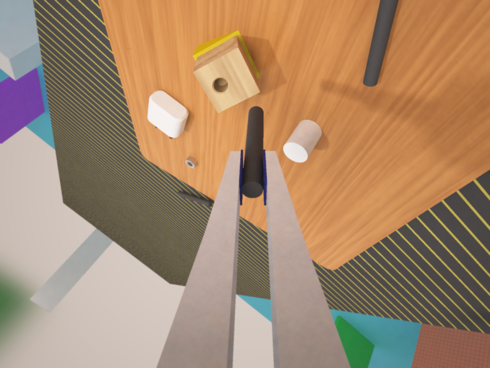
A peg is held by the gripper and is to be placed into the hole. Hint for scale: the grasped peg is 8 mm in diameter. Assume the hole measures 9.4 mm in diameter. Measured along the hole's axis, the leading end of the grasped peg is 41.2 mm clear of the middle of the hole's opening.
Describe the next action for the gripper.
Tilt the peg's back end 6° right, pivoting on its tip. Move the peg 19.3 mm left and 0.9 mm closer to the camera. Then guide it straight in.
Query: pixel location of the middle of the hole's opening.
(220, 85)
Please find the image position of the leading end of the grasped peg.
(256, 113)
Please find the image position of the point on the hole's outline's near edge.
(220, 78)
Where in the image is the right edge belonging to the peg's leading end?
(263, 113)
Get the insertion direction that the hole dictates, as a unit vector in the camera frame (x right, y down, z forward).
[-0.05, -0.61, 0.79]
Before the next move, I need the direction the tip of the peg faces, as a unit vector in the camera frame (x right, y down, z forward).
[0.05, -0.63, 0.77]
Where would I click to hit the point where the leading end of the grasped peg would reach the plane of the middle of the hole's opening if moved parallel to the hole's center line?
(251, 85)
